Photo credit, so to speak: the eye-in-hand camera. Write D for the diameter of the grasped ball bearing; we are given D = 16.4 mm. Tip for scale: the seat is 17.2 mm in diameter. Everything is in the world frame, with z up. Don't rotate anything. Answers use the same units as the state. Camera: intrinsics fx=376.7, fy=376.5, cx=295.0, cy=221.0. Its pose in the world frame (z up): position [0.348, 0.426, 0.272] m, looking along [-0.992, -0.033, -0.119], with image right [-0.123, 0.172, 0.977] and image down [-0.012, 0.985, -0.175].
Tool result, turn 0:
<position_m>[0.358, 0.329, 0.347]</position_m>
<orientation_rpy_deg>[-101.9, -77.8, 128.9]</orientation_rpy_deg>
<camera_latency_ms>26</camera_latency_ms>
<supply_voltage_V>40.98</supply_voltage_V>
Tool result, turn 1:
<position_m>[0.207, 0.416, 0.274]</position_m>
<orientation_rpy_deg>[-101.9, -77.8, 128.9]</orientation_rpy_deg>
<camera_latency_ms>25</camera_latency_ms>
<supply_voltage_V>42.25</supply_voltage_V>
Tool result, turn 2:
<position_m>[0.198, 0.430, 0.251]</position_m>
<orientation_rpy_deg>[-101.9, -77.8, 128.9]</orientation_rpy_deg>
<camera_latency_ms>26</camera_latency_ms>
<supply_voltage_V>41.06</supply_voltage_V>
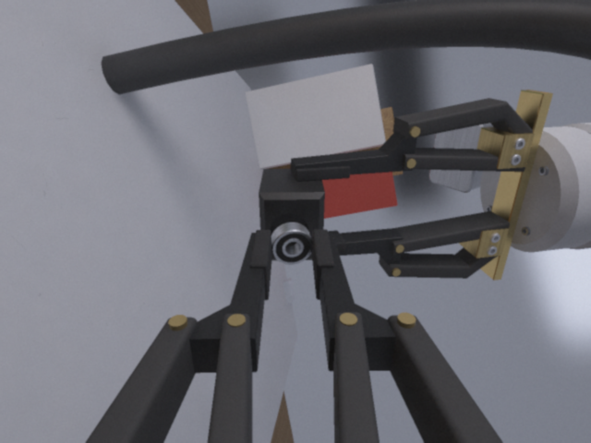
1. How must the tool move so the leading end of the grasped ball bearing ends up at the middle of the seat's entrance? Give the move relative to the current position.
[-0.014, -0.004, -0.002]
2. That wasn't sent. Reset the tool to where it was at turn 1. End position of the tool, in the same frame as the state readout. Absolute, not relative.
[0.207, 0.416, 0.274]
